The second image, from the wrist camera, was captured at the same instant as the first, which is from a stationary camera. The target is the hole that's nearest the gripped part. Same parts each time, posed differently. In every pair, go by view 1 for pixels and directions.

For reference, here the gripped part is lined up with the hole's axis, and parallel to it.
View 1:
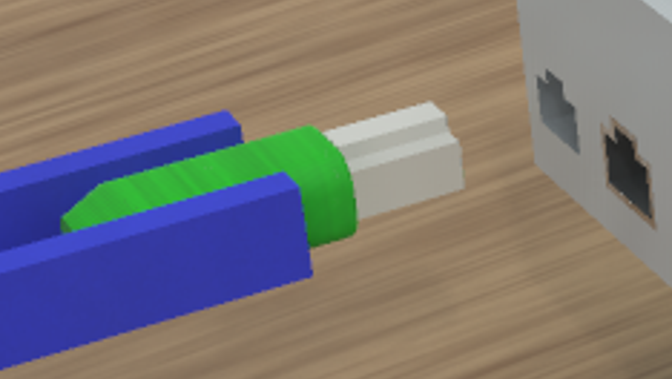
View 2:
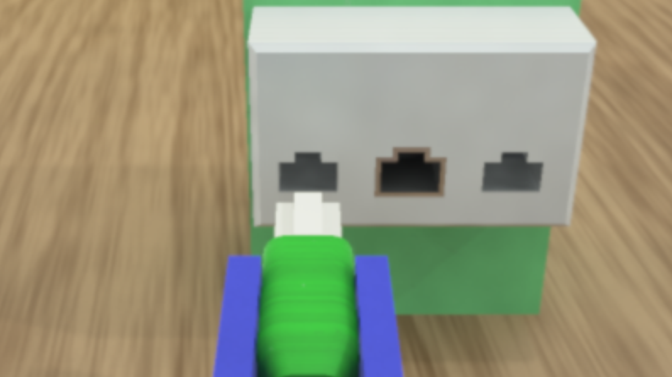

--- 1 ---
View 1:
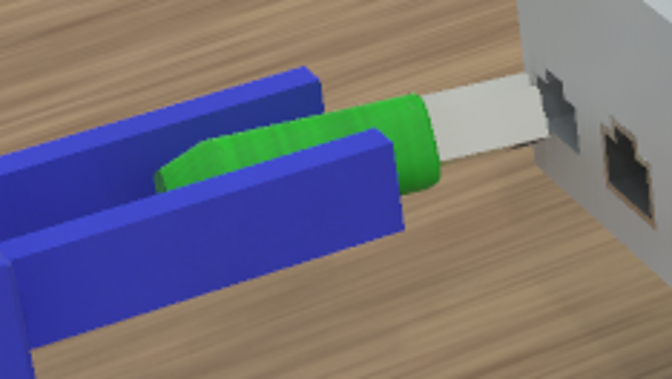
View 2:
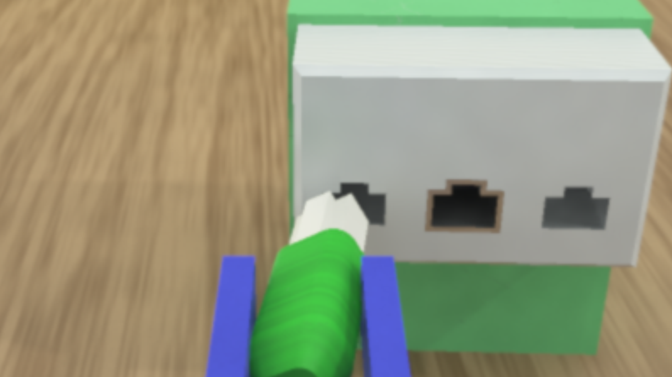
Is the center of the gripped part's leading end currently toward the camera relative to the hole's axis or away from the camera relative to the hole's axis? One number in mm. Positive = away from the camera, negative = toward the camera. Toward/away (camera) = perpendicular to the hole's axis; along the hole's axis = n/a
4.1
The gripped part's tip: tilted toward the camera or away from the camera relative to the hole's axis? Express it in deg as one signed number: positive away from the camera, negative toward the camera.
-5
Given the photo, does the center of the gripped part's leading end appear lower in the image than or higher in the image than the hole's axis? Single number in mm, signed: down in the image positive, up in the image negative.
-0.7
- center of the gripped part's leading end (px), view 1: [534, 115]
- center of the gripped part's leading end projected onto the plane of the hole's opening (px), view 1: [546, 112]
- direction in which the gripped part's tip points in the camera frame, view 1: [0.94, -0.23, 0.26]
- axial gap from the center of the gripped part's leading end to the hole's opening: 1.6 mm

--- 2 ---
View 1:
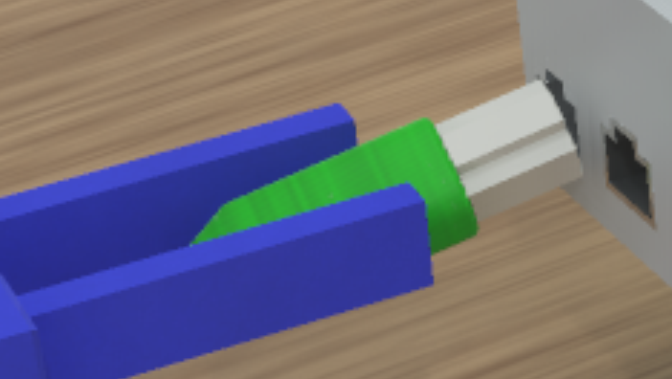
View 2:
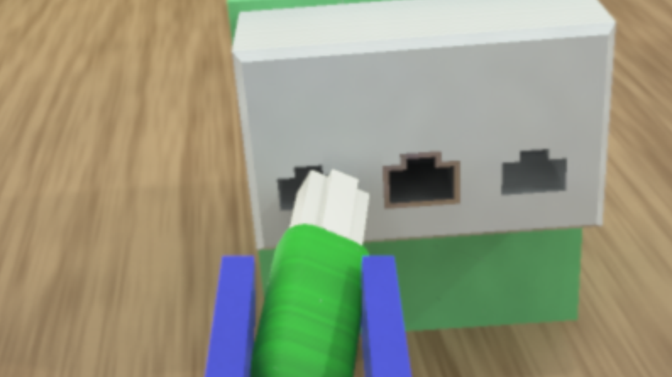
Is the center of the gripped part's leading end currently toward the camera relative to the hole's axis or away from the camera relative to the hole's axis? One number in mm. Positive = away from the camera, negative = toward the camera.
-4.0
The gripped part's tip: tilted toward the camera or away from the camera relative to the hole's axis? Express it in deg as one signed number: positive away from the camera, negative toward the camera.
-15
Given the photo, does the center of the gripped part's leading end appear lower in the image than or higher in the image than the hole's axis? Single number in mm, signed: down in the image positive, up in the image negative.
1.7
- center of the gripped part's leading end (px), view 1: [563, 126]
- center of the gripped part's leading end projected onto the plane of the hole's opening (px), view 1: [571, 124]
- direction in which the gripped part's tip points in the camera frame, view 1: [0.91, -0.41, 0.08]
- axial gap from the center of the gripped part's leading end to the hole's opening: 1.2 mm

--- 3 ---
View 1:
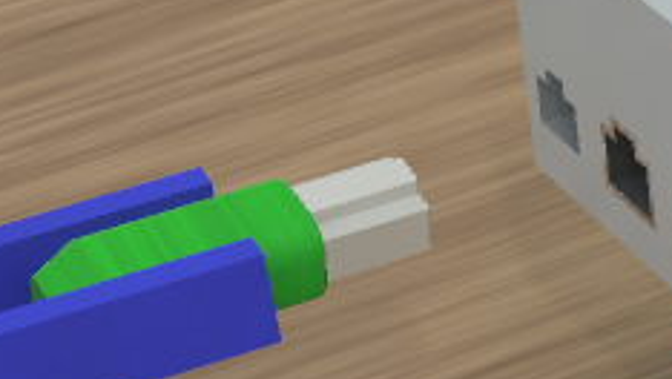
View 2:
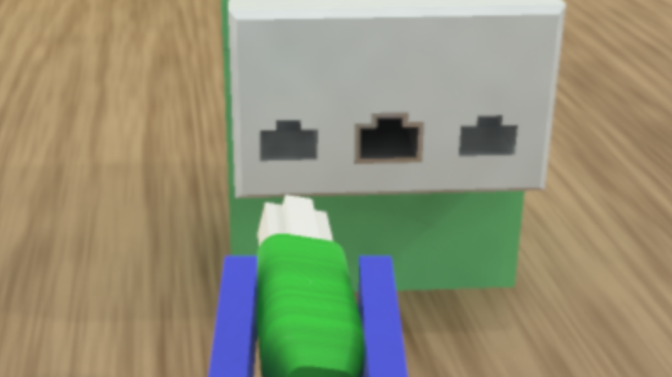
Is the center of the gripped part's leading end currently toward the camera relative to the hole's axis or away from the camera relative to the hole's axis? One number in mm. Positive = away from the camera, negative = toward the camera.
3.1
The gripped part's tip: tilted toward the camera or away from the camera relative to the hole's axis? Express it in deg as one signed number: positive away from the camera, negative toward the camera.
2
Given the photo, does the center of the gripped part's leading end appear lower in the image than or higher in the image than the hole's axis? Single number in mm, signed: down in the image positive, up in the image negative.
5.4
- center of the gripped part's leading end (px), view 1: [411, 202]
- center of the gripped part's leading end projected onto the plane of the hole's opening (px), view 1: [561, 158]
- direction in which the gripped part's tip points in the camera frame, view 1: [0.88, -0.30, 0.38]
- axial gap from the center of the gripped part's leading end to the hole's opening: 21.0 mm

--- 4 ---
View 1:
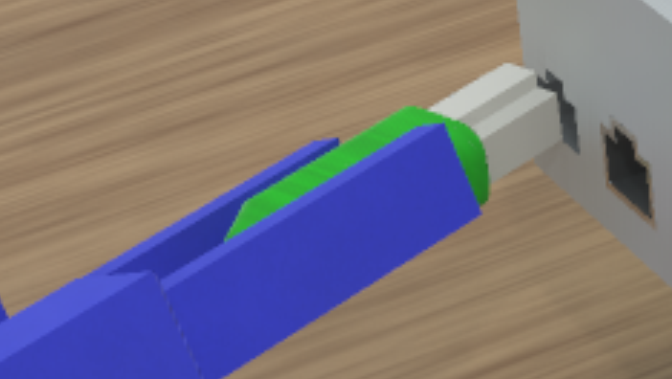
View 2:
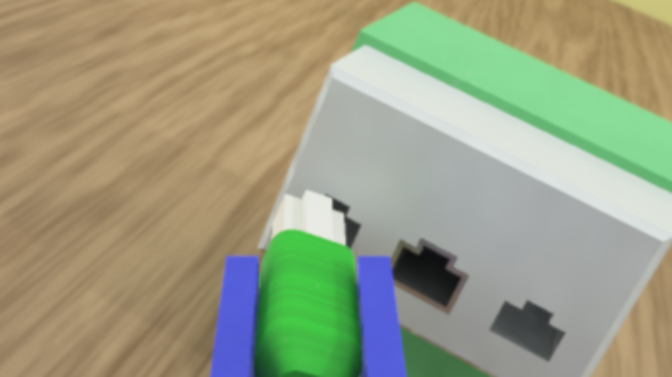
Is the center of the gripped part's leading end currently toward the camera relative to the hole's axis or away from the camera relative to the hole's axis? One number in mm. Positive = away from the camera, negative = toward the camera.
2.7
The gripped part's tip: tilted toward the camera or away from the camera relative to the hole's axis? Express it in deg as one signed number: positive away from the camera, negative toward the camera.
20
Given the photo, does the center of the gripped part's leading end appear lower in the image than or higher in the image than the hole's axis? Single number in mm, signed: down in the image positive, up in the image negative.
-2.3
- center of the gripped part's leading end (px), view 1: [527, 104]
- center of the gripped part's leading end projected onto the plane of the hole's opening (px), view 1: [545, 99]
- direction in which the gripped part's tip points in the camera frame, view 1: [0.65, -0.46, 0.61]
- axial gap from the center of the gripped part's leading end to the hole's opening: 2.6 mm
